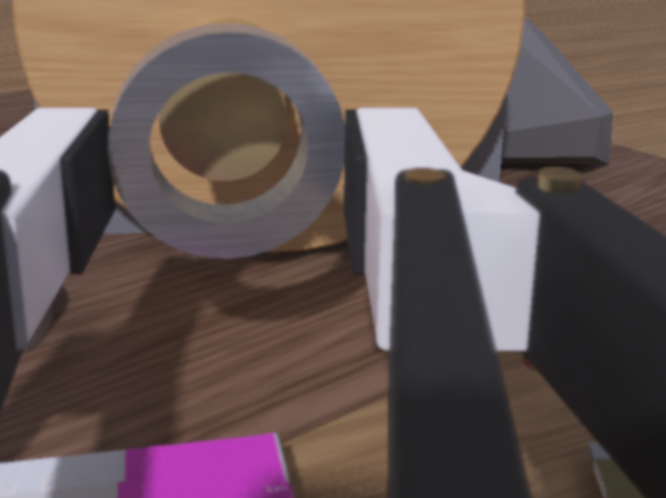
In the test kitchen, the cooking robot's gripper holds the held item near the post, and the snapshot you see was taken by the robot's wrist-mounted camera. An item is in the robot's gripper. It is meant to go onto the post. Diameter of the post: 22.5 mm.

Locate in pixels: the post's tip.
(222, 121)

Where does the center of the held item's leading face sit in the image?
(226, 134)

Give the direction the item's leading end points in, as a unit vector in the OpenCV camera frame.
[-0.14, -0.32, 0.94]

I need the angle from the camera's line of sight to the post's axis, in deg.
17 deg

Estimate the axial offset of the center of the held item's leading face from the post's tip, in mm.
12 mm

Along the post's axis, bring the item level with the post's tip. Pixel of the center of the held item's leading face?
(229, 114)

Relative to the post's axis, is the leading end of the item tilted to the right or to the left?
Left

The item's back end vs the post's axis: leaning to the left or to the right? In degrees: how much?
Right, 6 deg

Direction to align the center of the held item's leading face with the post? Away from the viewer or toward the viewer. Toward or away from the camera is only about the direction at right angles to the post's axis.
Away

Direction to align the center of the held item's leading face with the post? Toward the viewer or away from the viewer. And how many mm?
Away, 1 mm

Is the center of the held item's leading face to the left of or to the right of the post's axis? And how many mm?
Right, 1 mm

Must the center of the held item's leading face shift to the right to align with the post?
No
